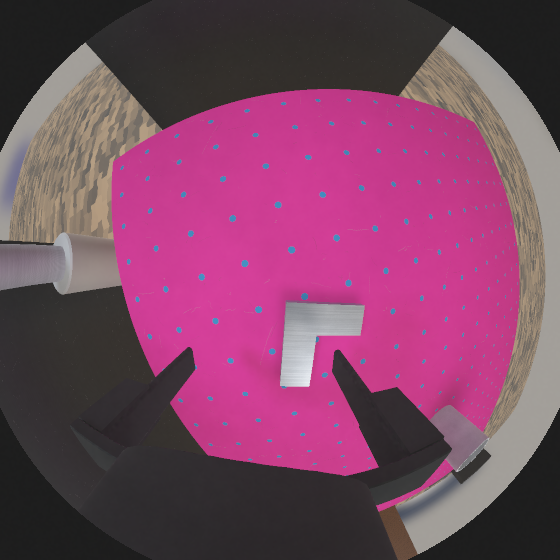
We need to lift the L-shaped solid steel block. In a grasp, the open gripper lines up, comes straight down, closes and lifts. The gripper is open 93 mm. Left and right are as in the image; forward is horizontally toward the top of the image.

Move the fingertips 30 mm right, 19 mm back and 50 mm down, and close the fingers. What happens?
It's held firmly, and lifts cleanly.

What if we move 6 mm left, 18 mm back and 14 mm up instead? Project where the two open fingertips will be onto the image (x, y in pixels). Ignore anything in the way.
(182, 390) and (326, 397)

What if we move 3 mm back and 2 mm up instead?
(194, 364) and (333, 367)

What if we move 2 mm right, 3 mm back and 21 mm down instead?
(207, 351) and (328, 352)

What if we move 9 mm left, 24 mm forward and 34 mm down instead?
(197, 313) and (312, 315)

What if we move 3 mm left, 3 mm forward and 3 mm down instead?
(191, 353) and (327, 357)

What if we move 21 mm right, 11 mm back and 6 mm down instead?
(226, 371) and (355, 367)
